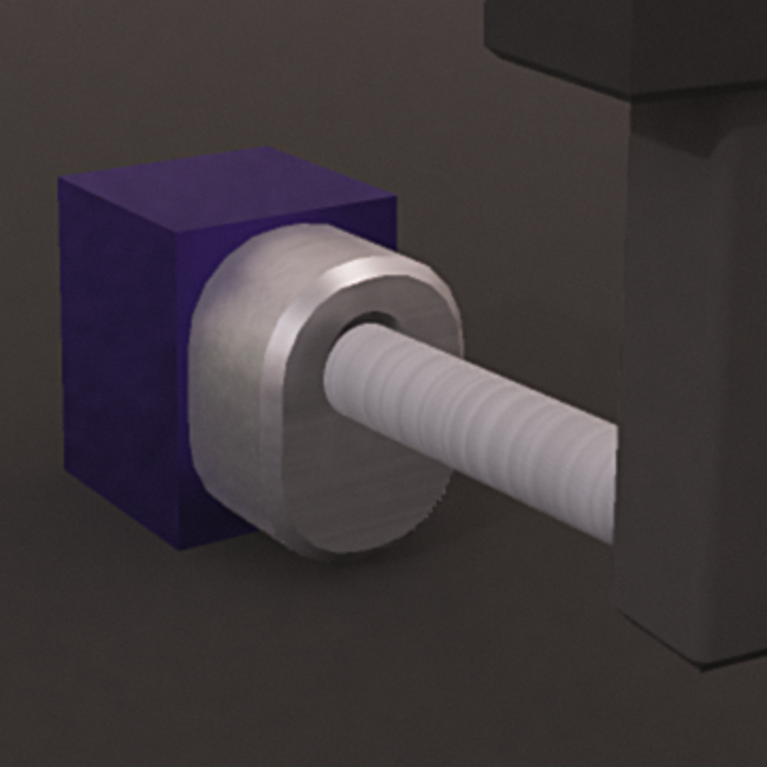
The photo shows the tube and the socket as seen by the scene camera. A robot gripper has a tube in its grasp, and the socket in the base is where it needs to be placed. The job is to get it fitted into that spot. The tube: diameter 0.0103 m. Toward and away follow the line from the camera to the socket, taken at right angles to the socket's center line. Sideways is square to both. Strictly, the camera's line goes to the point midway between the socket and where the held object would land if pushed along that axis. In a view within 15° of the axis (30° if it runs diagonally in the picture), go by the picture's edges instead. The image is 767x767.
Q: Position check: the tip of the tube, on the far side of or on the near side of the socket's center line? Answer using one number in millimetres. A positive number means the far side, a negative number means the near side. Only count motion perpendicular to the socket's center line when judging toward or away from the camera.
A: -3
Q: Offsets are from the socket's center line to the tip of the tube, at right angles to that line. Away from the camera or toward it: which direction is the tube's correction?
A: Away from the camera.
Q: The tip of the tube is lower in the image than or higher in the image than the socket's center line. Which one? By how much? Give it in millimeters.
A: lower, 1 mm
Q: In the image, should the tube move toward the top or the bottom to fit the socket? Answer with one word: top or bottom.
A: top
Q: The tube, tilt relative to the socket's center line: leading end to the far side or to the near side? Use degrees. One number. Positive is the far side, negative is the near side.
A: -3
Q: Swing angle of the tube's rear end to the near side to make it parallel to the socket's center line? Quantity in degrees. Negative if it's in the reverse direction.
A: 3
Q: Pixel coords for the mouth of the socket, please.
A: (368, 358)
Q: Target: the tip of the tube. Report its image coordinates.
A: (362, 370)
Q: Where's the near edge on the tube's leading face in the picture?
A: (330, 354)
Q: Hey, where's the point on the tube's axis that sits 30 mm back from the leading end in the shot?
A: (552, 456)
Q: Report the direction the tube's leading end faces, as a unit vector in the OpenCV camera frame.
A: [-0.59, -0.20, 0.78]
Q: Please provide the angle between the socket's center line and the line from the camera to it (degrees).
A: 39 degrees
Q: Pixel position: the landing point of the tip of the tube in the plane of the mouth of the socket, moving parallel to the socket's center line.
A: (345, 361)
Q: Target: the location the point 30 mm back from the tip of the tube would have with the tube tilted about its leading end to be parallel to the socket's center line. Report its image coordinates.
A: (539, 459)
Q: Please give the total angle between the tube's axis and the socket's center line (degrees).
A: 3 degrees
